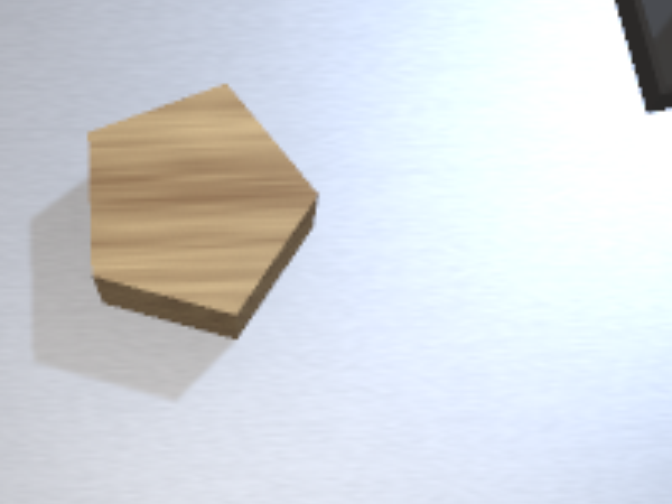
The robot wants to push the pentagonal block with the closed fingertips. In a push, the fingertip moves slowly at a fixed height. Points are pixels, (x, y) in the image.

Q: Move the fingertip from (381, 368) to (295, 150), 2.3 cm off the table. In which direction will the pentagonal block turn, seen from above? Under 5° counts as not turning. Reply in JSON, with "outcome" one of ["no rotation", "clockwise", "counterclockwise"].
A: {"outcome": "counterclockwise"}

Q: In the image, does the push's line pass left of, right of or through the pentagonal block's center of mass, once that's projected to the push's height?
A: Right of it

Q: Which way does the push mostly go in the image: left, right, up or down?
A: up
